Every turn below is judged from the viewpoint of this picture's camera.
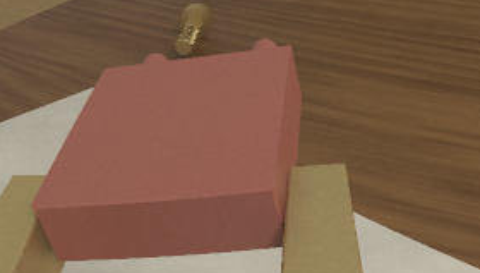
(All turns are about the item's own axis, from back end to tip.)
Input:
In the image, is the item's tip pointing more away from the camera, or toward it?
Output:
away

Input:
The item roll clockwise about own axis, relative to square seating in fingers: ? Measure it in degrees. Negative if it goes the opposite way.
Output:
-4
